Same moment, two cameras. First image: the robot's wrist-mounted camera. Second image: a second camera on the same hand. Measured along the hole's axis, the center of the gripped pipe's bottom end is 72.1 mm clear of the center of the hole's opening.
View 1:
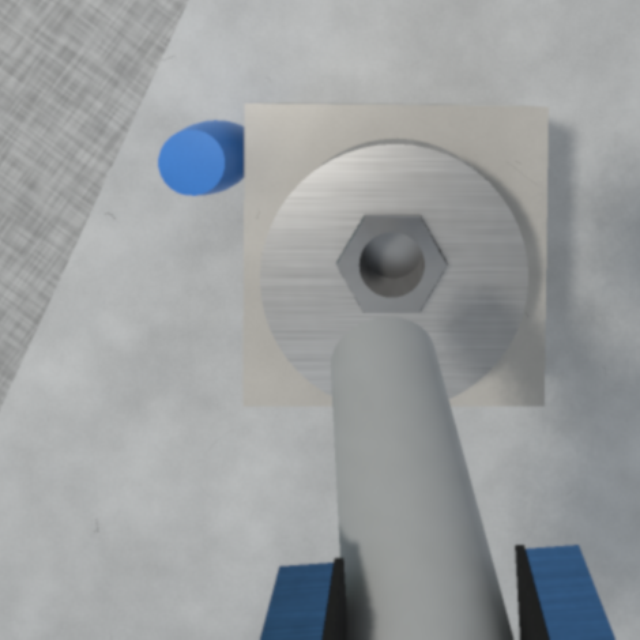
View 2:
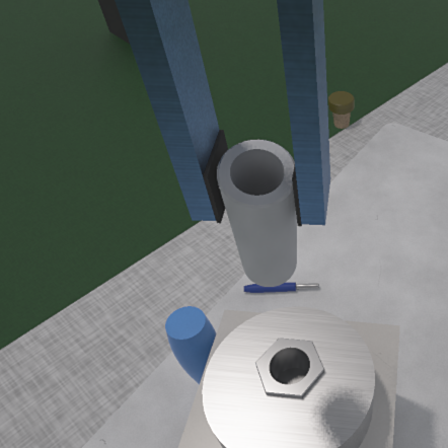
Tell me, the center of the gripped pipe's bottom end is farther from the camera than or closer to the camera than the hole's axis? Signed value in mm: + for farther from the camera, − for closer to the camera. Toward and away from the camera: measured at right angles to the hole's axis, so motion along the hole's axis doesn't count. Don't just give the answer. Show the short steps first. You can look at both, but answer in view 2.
View 2: leading end at [269, 261], hole at [289, 365]
View 1: leading end at [383, 361], hole at [391, 265]
Let g be the gap along the axis, d the offset away from view 2's camera, and s the offset to the right in view 2
s ≈ 0.4 mm
In view 2 it looks 35.2 mm out along the axis: 0.47 g + 0.88 d = 35.2
In view 1 it looks 16.2 mm out along the axis: 0.24 g - 0.88 d - 0.41 s = 16.2
Solving: g = 72.6 mm, d = 1.2 mm
Answer: 1.2

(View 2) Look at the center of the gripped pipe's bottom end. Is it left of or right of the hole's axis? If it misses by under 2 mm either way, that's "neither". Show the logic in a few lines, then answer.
Leading end at [269, 261], hole at [289, 365]
Gap along the axis ≈ 72.1 mm
Pushed straight in, it lands at [290, 362]
Its miss has a component of 0.9 px right
Scale that way ≈ 2.28 px/mm
Offset = 0.9 / 2.28 = 0.4 mm
Answer: neither

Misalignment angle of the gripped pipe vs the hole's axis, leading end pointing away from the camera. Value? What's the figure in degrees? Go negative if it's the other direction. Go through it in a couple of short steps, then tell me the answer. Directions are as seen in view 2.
If it were straight, the gripped pipe would be seen about 40° from end-on
It's seen about 20° from end-on
Its rear end leans 40 - 20 = 20° closer to the camera, so its leading end points farther from the camera
Answer: 20
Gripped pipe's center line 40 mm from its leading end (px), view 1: [420, 593]
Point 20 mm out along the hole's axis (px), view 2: [285, 342]
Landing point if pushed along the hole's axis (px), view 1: [391, 260]

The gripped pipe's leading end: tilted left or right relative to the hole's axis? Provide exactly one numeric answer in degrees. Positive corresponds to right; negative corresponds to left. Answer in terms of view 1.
-8

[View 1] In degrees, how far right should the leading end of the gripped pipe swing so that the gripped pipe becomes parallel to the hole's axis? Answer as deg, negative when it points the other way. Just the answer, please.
8
